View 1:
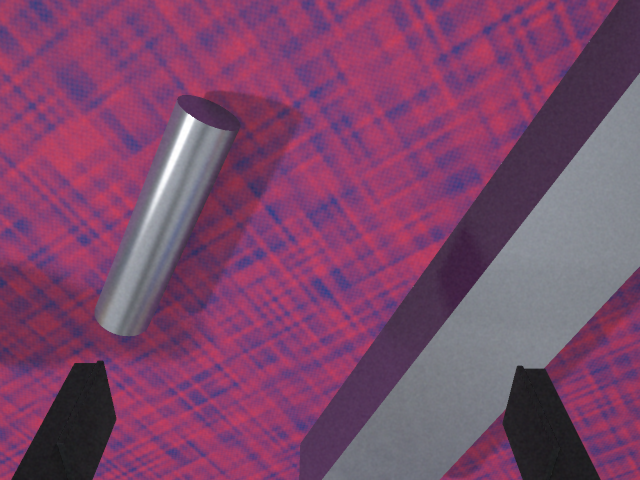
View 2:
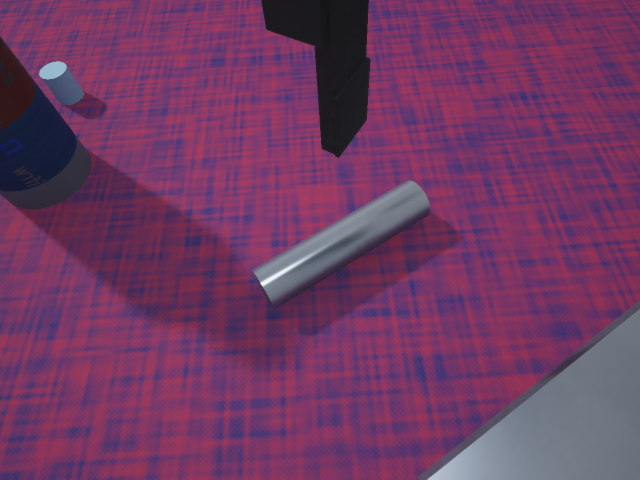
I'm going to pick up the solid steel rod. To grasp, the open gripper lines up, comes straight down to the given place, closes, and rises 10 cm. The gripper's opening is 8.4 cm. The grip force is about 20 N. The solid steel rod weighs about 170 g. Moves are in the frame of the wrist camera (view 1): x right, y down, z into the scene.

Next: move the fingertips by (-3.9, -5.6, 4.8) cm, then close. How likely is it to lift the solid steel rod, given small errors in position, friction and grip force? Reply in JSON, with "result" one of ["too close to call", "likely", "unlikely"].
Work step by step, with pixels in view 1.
Open fingertips: (39, 156) and (324, 161)
Their height above the table: 0.8 cm
Way in: clear.
The fingers overlap it by 1.1 cm from their tips.
Width at the pads: 2.7 cm
Once gripped, the pads press on it head-on.
Weight: about 170 g
Center of mass: (161, 224), 2.4 cm horizontally from the middle of where it's gripped
The pads can hold that.
Answer: {"result": "likely"}
